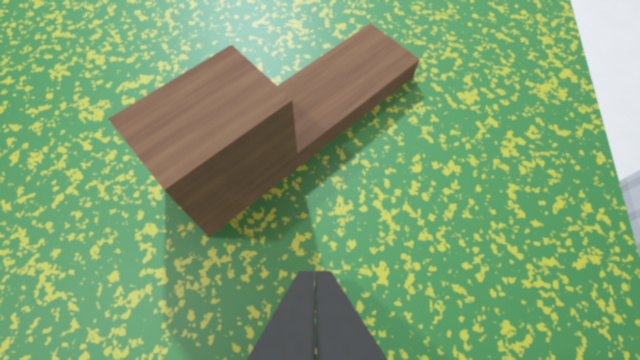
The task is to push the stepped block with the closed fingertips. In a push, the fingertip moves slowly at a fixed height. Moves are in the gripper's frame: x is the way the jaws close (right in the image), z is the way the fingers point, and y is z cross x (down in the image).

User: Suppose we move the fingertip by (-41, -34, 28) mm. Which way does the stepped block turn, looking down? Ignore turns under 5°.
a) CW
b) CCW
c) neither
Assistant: a

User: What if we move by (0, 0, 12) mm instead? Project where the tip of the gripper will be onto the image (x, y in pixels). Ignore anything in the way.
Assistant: (314, 262)

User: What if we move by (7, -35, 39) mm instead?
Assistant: (327, 174)
